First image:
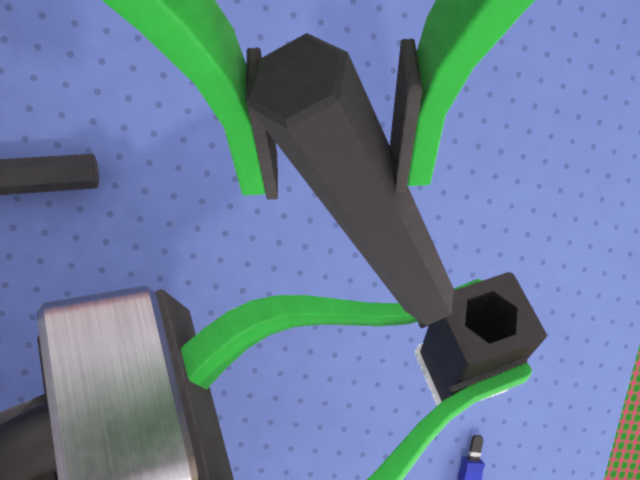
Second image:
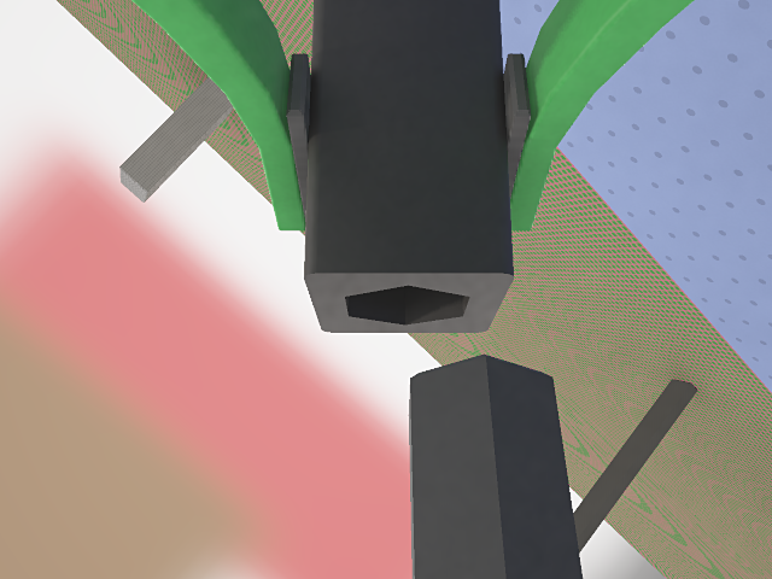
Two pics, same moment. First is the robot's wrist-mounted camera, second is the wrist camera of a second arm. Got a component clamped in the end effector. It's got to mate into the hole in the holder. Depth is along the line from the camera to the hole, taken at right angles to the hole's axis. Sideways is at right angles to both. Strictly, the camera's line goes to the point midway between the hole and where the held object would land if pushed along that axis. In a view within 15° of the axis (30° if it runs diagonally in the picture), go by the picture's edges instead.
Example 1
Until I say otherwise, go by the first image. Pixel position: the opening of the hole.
(491,316)
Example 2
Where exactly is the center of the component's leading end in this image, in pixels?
(429,300)
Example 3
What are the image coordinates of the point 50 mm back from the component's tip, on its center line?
(384,225)
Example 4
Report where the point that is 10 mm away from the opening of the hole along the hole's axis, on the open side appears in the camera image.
(499,302)
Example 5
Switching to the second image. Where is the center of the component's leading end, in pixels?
(477,389)
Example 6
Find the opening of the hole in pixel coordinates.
(406,307)
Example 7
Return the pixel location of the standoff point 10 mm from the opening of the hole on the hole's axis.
(407,393)
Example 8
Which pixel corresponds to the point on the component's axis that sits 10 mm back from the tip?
(486,500)
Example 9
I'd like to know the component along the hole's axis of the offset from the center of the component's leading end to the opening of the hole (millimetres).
13 mm
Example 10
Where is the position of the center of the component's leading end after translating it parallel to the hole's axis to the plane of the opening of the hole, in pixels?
(472,252)
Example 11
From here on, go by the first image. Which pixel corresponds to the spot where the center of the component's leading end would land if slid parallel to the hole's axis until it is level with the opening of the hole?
(424,318)
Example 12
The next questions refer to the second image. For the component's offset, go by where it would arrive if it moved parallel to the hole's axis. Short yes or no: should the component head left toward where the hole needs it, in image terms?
Yes
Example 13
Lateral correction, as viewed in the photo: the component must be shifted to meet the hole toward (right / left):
Left
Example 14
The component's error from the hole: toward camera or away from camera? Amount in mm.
Toward camera, 17 mm.
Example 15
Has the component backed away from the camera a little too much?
No
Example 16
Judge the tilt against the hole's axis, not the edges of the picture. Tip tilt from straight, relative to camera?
18° away from the camera.
